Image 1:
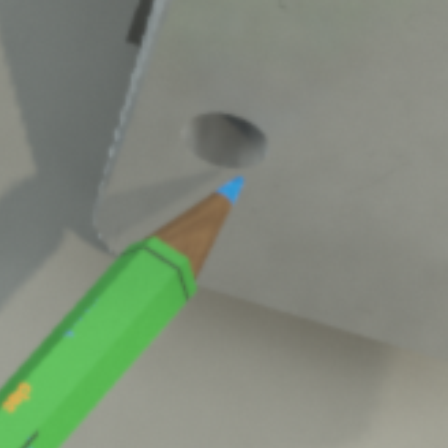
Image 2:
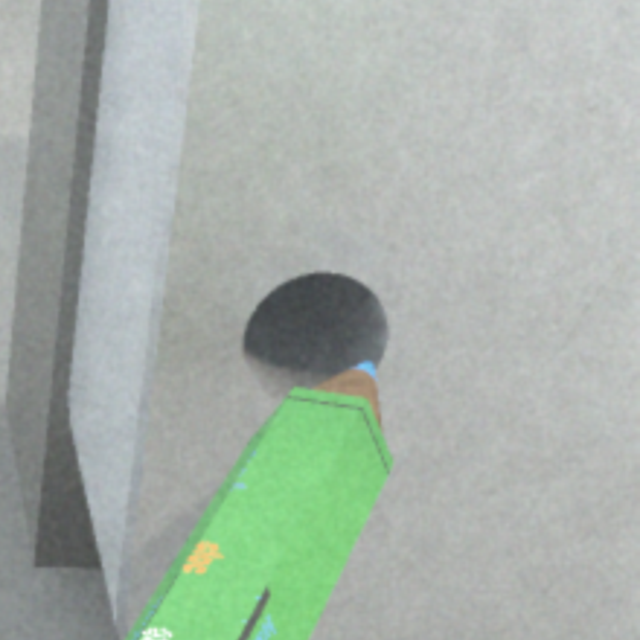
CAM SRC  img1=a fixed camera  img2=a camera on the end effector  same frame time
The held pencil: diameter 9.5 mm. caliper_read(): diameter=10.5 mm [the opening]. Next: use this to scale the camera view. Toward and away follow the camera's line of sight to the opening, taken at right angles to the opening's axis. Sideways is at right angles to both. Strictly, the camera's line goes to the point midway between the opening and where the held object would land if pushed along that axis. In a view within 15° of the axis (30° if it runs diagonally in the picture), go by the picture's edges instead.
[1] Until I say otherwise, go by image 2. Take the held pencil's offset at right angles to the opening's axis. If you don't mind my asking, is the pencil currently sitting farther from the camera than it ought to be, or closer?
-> farther
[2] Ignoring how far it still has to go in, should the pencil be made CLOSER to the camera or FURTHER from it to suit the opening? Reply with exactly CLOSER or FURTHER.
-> CLOSER
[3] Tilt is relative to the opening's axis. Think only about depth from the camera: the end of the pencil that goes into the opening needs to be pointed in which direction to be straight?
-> Toward the camera
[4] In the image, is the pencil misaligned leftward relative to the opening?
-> No
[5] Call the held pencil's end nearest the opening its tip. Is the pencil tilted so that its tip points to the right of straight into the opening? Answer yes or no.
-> yes
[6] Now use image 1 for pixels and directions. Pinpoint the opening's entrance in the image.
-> [225, 140]
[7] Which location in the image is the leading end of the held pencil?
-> [240, 179]
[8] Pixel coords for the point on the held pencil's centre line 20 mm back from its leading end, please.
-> [150, 281]
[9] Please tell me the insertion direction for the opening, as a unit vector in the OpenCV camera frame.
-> [0.34, -0.75, 0.57]
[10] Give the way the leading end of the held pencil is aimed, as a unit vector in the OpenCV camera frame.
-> [0.65, -0.59, 0.48]
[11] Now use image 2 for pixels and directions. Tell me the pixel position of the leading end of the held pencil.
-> [367, 368]
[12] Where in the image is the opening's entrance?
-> [315, 340]
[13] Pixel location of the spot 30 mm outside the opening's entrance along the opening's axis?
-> [396, 512]
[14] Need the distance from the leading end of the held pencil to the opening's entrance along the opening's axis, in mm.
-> 4.9
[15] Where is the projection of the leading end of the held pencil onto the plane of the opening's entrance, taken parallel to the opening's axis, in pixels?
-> [354, 343]
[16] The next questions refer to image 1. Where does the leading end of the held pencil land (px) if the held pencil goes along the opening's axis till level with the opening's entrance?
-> [248, 148]
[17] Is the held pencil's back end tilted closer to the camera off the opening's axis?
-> yes
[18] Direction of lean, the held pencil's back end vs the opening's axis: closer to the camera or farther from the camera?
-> closer
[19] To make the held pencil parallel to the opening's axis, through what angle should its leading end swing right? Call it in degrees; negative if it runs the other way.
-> -20.5
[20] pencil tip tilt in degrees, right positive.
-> 20.5
